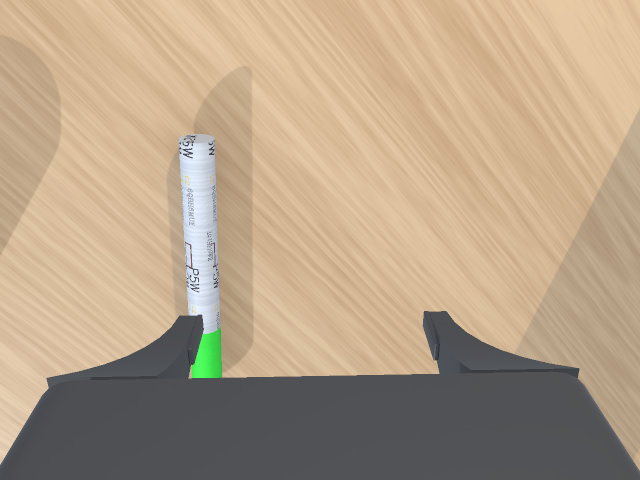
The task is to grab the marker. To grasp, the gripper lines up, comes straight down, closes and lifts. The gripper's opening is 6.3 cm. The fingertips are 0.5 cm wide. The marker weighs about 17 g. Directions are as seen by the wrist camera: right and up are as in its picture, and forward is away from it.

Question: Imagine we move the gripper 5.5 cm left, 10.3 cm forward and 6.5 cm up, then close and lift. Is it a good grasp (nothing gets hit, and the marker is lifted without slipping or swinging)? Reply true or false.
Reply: true

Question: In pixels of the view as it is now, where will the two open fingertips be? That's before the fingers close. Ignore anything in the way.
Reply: [125, 148] and [264, 147]

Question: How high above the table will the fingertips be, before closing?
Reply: 0.8 cm
